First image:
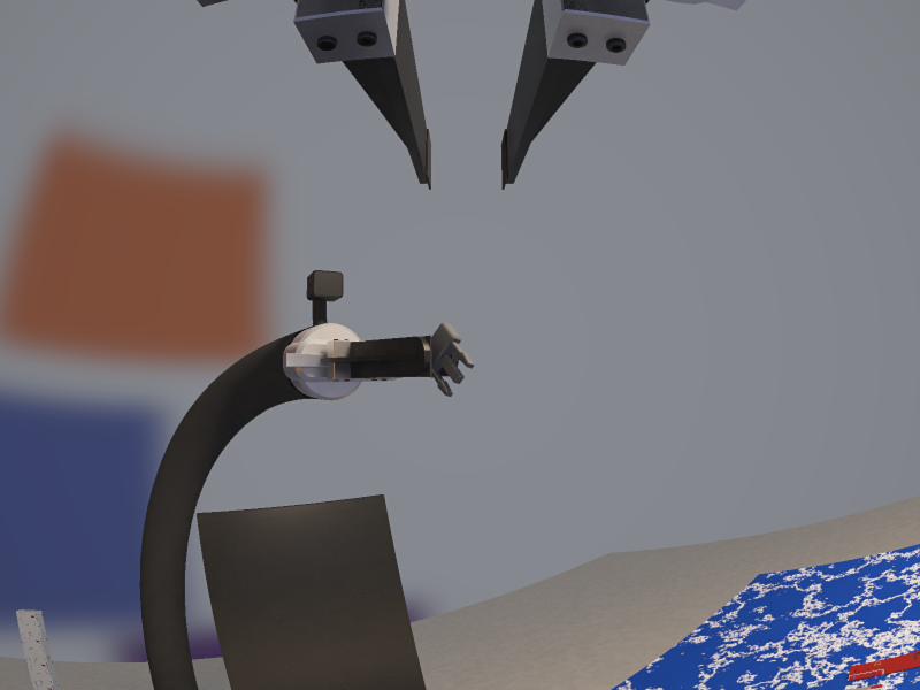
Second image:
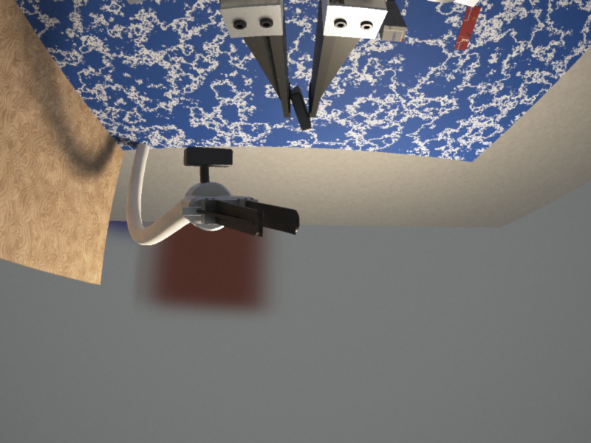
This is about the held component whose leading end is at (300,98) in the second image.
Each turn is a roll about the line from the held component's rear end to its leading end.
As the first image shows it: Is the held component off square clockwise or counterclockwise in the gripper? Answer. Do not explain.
Clockwise
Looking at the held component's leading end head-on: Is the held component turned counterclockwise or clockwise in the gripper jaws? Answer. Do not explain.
Clockwise
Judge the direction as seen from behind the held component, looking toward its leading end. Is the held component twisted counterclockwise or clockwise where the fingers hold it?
Counterclockwise
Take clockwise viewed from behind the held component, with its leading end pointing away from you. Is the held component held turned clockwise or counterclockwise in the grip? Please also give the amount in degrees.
18° counterclockwise
